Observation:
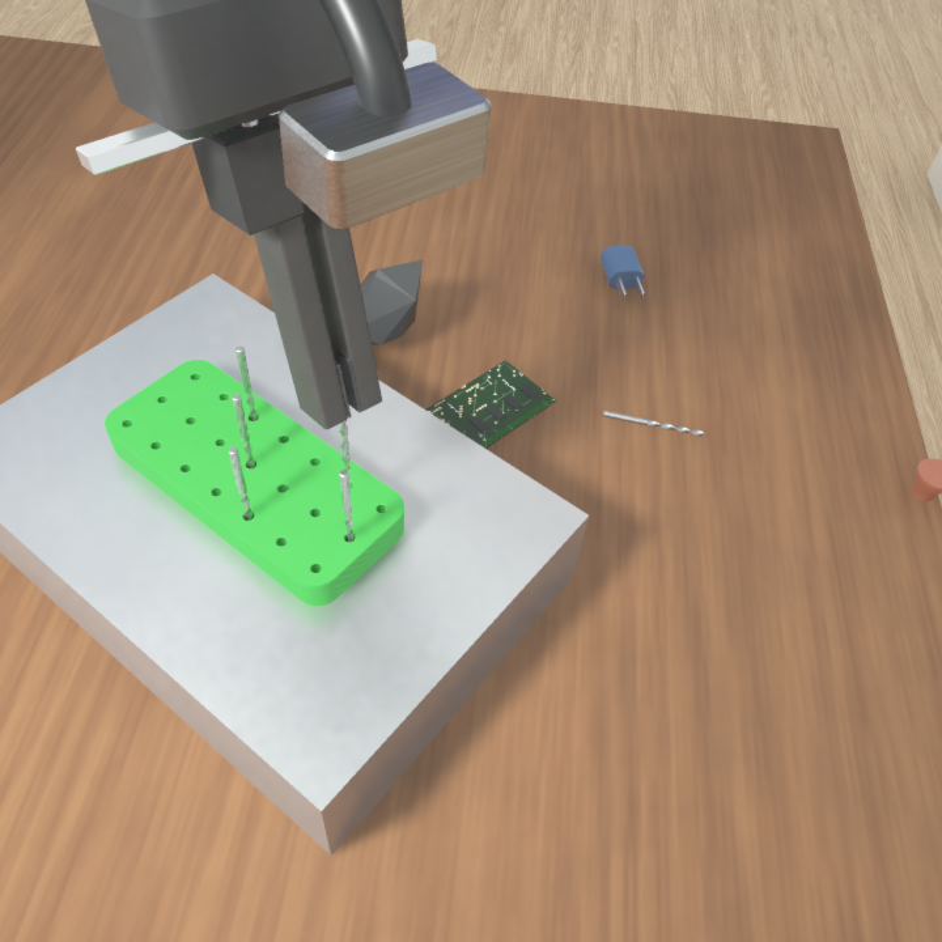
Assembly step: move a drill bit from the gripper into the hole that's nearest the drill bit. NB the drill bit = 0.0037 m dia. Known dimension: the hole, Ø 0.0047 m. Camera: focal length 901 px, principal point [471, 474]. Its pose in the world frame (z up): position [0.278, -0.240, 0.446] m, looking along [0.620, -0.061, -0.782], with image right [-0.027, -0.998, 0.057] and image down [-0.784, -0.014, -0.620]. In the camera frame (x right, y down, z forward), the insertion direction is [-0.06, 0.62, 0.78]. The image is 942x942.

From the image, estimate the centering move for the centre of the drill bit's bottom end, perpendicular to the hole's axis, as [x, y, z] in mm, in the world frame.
[0.3, 0.2, 0.0]

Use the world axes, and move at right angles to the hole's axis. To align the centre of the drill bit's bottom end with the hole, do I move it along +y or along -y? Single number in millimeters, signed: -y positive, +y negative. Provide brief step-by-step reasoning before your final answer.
Move right ≈ -0.2 mm, along [0.12, -0.99, 0.00]
Move farther from the camera ≈ 0.3 mm, along [0.99, 0.12, 0.00]
y: -0.2 × -0.99 + 0.3 × 0.12 = 0.2 mm
=> -0.2

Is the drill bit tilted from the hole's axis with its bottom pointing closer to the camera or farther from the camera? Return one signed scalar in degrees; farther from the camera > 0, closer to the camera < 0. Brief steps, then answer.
If it were straight, the drill bit would be seen about 39° from end-on
It's seen about 39° from end-on
Its top leans 39 - 39 = 0°
=> 0

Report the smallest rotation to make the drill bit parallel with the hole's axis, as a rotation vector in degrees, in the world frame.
[0, 0, 0]

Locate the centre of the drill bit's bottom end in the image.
[347, 469]

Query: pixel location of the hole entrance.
[347, 484]

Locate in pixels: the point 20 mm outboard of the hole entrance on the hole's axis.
[345, 456]

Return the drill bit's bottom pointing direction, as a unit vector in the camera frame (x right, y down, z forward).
[-0.06, 0.62, 0.78]

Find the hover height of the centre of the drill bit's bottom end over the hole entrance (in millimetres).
11.5 mm

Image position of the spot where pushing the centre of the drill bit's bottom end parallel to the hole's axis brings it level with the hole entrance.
[348, 485]
